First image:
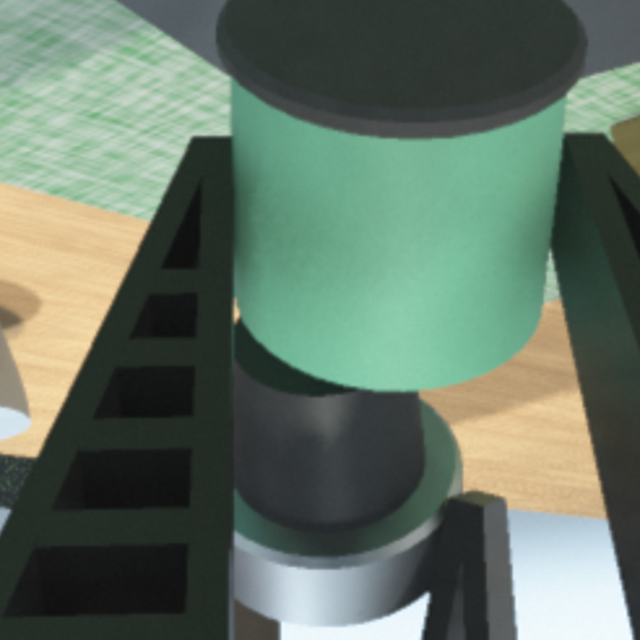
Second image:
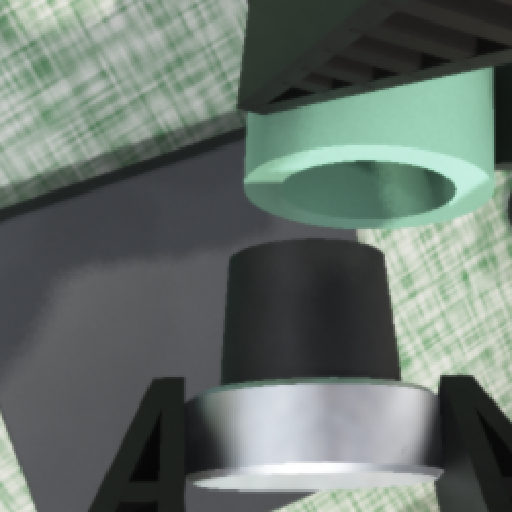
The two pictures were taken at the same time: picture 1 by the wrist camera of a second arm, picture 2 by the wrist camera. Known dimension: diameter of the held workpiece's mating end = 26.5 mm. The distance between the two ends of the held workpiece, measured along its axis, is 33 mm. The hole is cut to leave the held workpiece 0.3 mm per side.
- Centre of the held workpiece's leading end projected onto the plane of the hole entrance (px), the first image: (322,264)
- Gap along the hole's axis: 11.4 mm
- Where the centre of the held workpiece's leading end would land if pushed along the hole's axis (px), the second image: (308,190)
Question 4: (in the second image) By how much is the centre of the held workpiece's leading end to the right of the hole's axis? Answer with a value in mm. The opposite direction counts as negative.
-9.0
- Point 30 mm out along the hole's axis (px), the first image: (378,464)
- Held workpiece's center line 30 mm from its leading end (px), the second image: (313,459)
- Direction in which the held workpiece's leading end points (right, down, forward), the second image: [-0.02, -0.96, 0.26]
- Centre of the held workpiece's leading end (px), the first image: (320,334)
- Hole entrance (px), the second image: (367,192)
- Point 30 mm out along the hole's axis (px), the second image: (363,384)
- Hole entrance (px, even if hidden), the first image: (387,284)
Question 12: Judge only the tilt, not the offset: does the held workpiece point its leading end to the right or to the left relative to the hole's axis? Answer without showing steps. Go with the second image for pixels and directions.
Left
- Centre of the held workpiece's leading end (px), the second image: (306,260)
